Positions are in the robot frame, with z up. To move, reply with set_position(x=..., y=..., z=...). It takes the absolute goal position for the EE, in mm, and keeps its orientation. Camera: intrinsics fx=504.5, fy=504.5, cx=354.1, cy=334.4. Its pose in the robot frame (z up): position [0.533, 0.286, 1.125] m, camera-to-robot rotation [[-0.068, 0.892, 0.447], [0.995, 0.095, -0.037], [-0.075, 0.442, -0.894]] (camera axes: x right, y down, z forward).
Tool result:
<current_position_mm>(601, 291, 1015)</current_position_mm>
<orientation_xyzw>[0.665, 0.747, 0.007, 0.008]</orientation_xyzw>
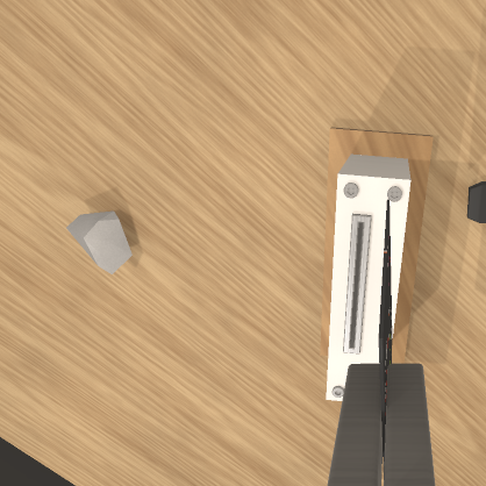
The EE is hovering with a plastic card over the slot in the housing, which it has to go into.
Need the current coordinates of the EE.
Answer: (601, 291, 1015)

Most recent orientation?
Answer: [0.665, 0.747, 0.007, 0.008]

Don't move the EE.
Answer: set_position(x=601, y=291, z=1015)

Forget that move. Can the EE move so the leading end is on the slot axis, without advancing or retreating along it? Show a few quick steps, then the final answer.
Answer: Now at (601, 291, 1015)
Move by (15, -13, 0)
x: 601 + 15 = 616
y: 291 - 13 = 278
z: 1015 + 0 = 1015
Final answer: set_position(x=616, y=278, z=1015)
